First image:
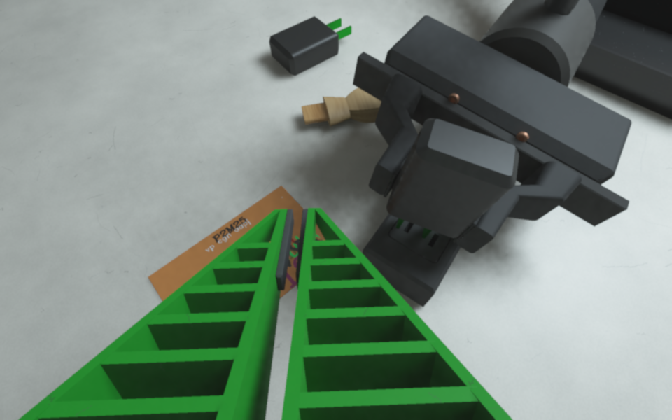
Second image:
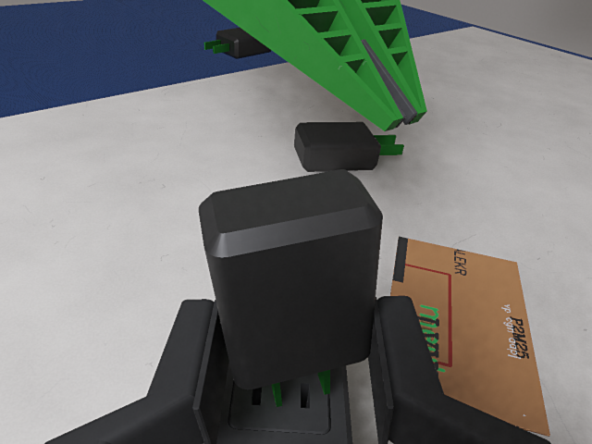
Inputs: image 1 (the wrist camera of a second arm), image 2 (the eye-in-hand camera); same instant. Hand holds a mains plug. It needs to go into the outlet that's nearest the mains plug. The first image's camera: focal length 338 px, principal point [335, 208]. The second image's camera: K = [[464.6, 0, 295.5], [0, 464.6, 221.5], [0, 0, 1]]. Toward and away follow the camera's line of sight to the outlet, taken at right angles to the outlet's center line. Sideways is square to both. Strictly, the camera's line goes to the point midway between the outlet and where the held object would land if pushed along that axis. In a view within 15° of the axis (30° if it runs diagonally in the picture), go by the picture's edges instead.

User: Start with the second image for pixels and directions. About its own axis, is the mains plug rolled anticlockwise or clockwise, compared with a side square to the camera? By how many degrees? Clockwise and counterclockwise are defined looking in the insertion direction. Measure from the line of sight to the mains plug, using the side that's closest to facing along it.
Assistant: anticlockwise, 11 deg
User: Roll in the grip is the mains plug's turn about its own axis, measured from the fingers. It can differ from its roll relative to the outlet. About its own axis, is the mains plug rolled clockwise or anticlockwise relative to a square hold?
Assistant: anticlockwise
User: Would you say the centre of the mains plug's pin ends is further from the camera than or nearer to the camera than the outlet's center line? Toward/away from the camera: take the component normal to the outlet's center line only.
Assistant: further
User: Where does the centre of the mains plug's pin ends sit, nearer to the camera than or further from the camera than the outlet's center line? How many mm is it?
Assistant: further, 1 mm
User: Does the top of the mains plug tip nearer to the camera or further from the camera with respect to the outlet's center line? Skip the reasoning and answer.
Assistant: nearer
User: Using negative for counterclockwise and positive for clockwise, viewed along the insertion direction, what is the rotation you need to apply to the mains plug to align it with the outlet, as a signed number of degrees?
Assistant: +15°
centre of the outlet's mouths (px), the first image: [421, 233]
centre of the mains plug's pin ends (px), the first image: [411, 227]
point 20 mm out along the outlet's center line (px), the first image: [431, 212]
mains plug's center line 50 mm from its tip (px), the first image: [456, 168]
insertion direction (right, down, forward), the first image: [0.02, 0.49, 0.87]
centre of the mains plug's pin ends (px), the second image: [300, 390]
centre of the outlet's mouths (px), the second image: [281, 394]
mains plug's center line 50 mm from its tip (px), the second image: [290, 248]
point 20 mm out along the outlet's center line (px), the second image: [286, 344]
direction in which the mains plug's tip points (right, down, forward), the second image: [0.04, 0.78, 0.62]
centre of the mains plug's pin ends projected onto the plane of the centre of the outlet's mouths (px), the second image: [300, 392]
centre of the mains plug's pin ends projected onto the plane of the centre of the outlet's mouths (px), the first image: [411, 228]
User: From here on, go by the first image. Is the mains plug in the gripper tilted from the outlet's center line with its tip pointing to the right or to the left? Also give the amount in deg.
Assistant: left, 7 deg
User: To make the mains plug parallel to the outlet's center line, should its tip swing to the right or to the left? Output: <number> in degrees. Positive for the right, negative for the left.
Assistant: 7
